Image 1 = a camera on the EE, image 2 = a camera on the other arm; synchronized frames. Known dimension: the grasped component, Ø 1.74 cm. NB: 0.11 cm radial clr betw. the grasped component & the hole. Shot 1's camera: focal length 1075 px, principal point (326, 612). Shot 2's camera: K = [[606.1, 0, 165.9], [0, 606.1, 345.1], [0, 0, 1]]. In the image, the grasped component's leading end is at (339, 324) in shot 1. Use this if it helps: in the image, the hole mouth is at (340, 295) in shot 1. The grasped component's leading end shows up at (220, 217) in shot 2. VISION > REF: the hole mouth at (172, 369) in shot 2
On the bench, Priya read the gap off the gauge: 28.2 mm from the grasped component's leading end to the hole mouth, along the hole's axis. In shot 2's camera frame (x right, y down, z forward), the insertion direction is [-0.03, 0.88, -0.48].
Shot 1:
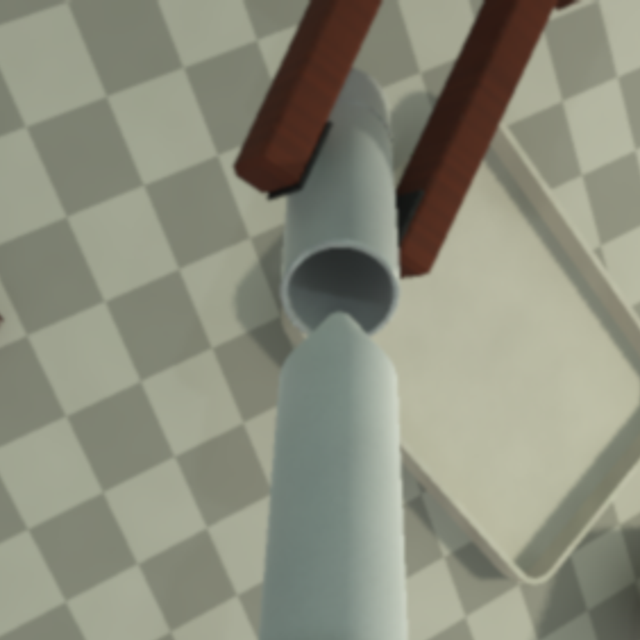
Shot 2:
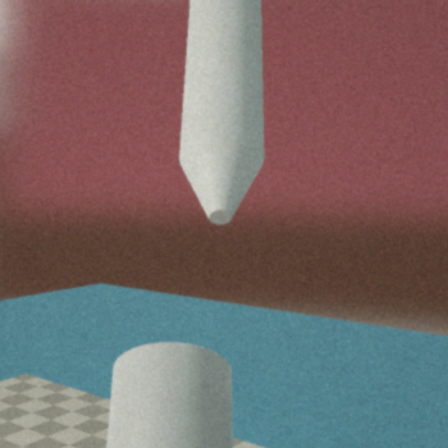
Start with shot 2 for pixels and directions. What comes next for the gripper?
Shift the grasped component 8.8 mm left and 10.3 mm away from the camera. Then guide it straight in.
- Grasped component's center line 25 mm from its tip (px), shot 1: (337, 424)
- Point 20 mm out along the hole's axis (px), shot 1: (340, 362)
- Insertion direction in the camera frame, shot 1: [0.01, -0.77, 0.64]
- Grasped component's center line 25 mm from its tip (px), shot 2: (222, 125)
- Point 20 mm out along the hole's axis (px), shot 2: (175, 282)
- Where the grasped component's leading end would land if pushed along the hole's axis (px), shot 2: (221, 343)
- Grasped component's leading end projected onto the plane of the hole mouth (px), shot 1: (339, 227)
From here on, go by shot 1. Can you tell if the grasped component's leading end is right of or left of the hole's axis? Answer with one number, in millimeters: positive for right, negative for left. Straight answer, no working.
-0.1
